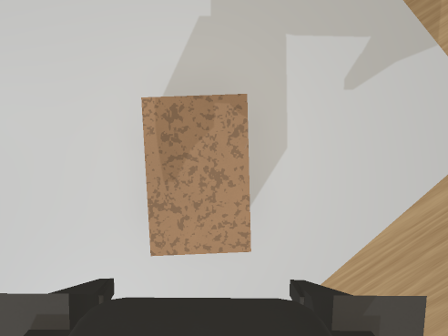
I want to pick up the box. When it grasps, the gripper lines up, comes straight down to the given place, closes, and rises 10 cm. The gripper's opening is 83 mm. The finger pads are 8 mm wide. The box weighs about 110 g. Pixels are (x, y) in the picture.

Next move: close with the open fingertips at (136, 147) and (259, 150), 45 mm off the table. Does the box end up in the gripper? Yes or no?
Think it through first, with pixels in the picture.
Way in: clear.
The fingers overlap it by 30 mm from their tips.
Width at the pads: 61 mm
Once gripped, the pads press on it head-on.
Weight: about 110 g
Center of mass: (198, 171), 16 mm horizontally from the middle of where it's gripped
The pads can hold that.
Answer: Yes
